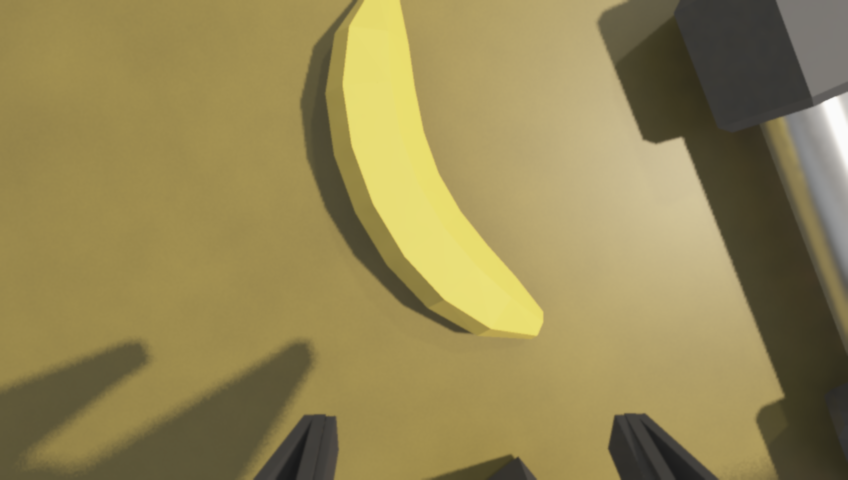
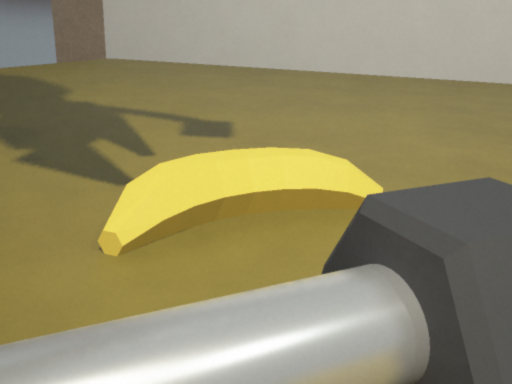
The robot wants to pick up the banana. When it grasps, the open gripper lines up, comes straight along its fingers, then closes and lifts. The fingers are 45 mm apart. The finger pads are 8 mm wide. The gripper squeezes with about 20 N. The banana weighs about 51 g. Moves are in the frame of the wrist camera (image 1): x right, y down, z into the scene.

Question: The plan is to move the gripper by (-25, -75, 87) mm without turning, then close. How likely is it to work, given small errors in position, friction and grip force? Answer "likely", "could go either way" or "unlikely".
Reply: likely

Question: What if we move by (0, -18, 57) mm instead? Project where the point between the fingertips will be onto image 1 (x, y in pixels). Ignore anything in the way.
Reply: (455, 289)

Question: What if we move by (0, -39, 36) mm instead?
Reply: (460, 209)
